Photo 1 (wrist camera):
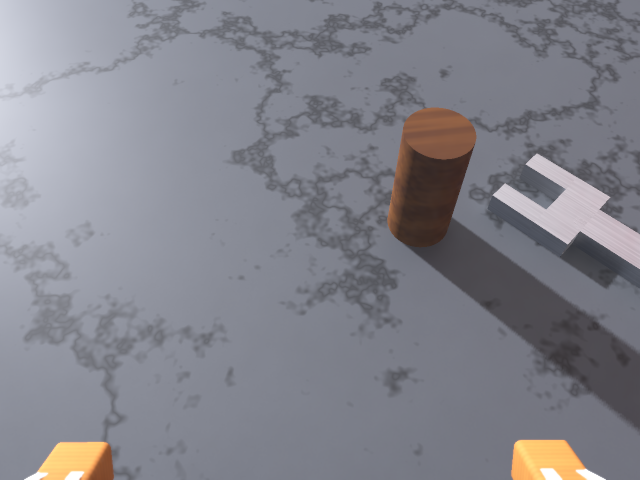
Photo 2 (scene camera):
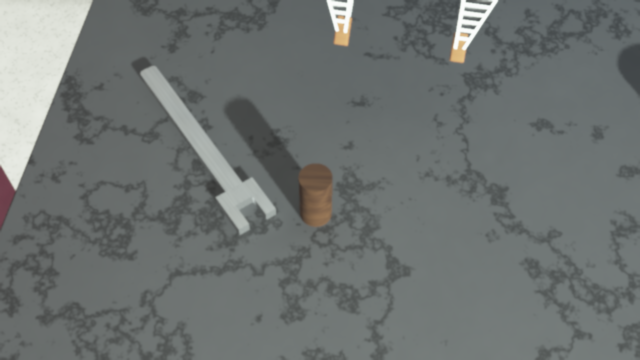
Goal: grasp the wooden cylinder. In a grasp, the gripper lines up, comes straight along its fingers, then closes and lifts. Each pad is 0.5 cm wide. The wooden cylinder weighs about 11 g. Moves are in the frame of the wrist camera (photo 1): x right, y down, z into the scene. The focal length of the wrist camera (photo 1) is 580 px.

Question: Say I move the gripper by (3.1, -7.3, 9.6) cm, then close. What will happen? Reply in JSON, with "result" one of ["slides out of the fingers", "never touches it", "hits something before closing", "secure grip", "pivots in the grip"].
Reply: {"result": "secure grip"}

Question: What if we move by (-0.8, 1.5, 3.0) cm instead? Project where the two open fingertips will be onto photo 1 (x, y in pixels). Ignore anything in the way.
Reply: (124, 479) and (435, 477)

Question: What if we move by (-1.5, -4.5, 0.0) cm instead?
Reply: (31, 212) and (430, 212)

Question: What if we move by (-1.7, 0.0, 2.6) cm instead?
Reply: (78, 417) and (399, 416)

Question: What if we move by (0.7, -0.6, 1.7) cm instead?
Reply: (174, 401) and (517, 400)

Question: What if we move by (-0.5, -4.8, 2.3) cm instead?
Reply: (128, 202) and (454, 202)

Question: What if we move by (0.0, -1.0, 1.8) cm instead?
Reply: (144, 378) and (483, 377)
